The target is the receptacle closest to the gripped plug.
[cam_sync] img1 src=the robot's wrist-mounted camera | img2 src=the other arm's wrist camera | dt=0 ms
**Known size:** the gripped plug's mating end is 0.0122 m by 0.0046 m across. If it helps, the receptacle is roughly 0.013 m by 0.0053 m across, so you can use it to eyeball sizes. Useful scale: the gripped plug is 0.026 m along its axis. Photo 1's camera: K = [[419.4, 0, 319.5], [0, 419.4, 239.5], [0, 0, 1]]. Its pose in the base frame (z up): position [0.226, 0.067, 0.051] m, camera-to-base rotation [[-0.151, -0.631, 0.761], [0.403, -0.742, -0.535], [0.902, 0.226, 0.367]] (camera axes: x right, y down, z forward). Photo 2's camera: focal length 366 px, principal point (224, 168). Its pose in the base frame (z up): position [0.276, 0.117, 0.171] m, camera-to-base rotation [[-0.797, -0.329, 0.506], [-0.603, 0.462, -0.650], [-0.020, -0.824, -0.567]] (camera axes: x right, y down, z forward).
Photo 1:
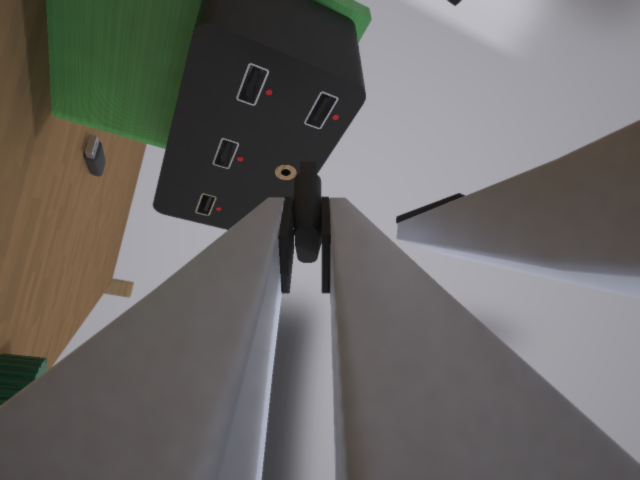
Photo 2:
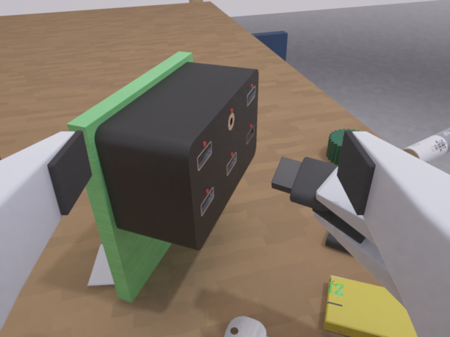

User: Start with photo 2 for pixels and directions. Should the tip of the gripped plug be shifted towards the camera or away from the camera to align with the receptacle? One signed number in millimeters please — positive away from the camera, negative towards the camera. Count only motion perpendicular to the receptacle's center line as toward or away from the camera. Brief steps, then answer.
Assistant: Photo 2: tip at (276, 172), receptacle at (204, 155)
Photo 1: tip at (308, 177), receptacle at (320, 111)
Let g be the gap along the axis, d the offset away from photo 2's camera, and s the offset downward in photo 2
s ≈ 1.0 mm
In photo 2 it looks 28.4 mm out along the axis: 0.93 g + 0.36 d = 28.4
In photo 1 it looks -4.4 mm across the axis (right is positive): -0.89 d - 0.45 s = -4.4
Solving: g = 28.8 mm, d = 4.4 mm
Final answer: -4.4
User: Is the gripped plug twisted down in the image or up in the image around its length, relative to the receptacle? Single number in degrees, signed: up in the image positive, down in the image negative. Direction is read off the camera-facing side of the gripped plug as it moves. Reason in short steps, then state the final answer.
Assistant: Across its tip, its midline runs from (271, 185) to (281, 159)
Matched to the receptacle, that would run from (271, 180) to (281, 164)
So it's rolled about 25° down in the image
Final answer: -25
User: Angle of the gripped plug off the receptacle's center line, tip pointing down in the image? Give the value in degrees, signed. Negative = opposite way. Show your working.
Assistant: Tip at (276, 172)
10 mm back along its center line: (301, 179)
If it were straight, that would be at (302, 177)
The difference has a component of 2.6 px down in the image
At about 2.64 px/mm, that's 2.6 / 2.64 = 1.0 mm
Its tail end leans asin(1.0 / 10) = 6° that way, so its tip points up in the image
Final answer: -6
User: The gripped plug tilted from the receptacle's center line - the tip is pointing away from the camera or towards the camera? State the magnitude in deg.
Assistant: Away, 1 degree
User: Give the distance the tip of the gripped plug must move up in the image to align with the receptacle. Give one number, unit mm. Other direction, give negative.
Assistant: 1.0
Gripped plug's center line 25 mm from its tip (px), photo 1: (307, 242)
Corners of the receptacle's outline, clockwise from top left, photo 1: (322, 92), (337, 98), (319, 128), (305, 122)
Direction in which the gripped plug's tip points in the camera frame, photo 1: [0.00, -0.76, 0.65]
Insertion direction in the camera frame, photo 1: [-0.03, -0.82, 0.58]
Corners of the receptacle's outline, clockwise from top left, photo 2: (210, 142), (211, 153), (198, 170), (197, 158)
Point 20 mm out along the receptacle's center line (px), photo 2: (252, 164)
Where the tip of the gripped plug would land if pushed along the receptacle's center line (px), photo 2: (208, 158)
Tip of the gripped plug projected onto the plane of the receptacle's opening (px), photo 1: (307, 114)
